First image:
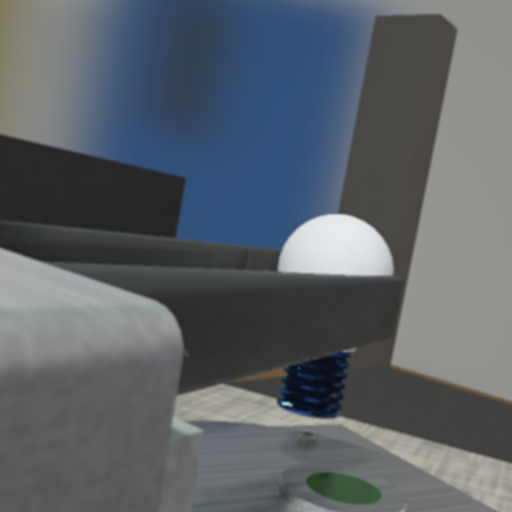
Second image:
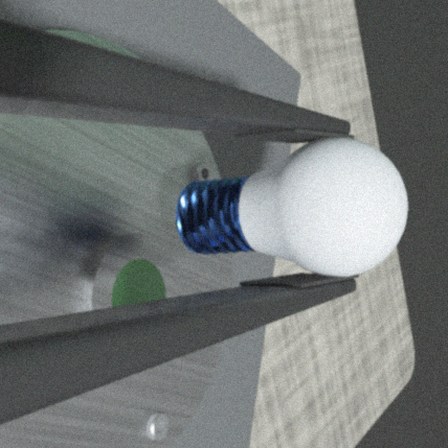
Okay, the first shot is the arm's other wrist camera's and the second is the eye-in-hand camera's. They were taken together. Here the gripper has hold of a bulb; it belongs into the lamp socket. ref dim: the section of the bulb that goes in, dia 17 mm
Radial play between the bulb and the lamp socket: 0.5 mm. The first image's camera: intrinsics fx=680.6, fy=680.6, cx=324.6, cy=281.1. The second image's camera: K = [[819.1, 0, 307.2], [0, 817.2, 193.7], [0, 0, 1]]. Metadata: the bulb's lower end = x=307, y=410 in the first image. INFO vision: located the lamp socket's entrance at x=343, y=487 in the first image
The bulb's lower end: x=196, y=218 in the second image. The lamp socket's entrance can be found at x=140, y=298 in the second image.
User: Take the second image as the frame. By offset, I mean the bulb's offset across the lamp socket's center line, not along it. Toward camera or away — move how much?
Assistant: 5.1 mm toward the camera.
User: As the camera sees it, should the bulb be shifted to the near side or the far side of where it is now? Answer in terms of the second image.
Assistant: the near side
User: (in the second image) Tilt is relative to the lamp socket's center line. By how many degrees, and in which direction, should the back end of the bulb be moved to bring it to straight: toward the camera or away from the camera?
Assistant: 3°, toward the camera
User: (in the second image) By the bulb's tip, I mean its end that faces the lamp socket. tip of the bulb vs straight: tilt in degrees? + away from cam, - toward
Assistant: -3°
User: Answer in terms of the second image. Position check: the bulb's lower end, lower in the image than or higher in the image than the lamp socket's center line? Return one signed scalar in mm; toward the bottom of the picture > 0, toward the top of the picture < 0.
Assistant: -17.8
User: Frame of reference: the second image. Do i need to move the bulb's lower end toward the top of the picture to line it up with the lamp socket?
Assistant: No
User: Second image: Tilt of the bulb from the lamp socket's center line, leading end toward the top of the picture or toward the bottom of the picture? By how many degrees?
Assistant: 1° down
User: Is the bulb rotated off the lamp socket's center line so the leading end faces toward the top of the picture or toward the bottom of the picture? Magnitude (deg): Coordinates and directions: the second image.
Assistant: 1° down
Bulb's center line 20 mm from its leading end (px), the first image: x=323, y=332
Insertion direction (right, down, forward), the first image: [-0.19, 0.98, 0.07]
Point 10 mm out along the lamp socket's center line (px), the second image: x=174, y=298
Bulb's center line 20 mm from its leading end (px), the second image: x=272, y=212
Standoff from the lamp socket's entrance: 12.4 mm
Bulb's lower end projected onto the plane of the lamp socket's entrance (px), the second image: x=154, y=220
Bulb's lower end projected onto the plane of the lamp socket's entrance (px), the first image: x=298, y=457
